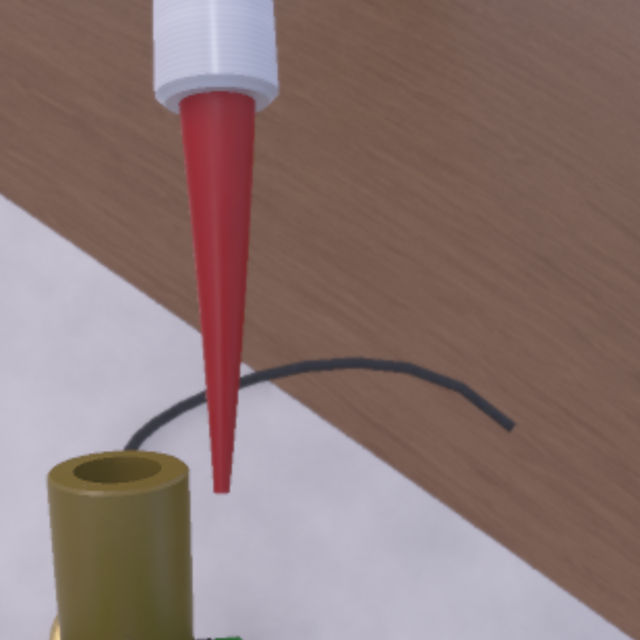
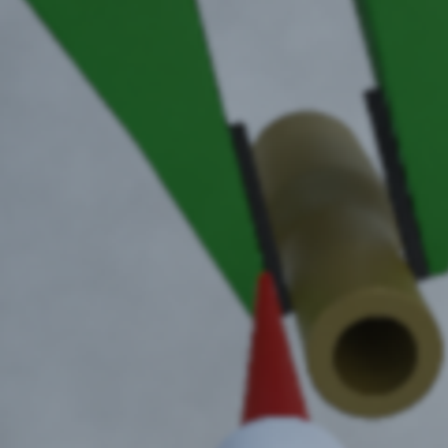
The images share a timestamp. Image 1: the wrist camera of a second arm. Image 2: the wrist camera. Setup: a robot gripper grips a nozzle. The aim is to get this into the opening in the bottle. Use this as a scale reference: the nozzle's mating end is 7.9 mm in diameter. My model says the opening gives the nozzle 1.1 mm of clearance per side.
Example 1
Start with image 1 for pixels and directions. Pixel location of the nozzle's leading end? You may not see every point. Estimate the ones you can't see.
[221, 492]

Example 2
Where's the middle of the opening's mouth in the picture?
[117, 469]

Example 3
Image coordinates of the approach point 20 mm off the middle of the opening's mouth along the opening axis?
[107, 293]

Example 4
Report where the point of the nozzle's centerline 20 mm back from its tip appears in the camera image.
[221, 289]

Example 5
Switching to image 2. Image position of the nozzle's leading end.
[264, 278]

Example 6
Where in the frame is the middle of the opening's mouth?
[375, 356]

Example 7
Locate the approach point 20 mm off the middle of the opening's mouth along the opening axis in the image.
[399, 420]

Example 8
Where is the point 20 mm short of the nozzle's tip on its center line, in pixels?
[271, 366]

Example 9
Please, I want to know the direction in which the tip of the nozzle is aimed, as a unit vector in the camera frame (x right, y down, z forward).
[-0.03, -0.28, 0.96]

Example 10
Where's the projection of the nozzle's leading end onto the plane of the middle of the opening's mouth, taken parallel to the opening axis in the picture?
[264, 276]

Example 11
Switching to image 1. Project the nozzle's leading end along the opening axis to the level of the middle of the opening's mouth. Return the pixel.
[221, 499]

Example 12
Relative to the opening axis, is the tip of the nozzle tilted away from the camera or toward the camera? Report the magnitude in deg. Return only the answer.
9 degrees toward

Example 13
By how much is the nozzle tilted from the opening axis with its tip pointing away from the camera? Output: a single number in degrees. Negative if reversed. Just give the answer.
-9

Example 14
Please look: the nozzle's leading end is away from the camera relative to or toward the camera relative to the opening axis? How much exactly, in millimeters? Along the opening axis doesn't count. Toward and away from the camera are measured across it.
12.0 mm toward

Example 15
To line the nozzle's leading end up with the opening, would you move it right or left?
Left

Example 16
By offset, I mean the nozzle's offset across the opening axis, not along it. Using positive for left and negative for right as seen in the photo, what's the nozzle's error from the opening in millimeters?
-10.9 mm

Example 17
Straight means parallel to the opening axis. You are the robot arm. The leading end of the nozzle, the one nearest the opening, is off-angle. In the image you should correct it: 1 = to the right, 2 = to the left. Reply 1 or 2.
1

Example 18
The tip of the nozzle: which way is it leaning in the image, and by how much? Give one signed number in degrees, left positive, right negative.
3°

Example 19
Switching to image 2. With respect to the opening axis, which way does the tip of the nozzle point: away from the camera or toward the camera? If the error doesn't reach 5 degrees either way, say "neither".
Toward

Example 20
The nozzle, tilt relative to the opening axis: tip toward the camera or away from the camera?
Toward

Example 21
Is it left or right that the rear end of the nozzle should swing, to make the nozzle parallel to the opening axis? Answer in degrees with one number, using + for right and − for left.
4
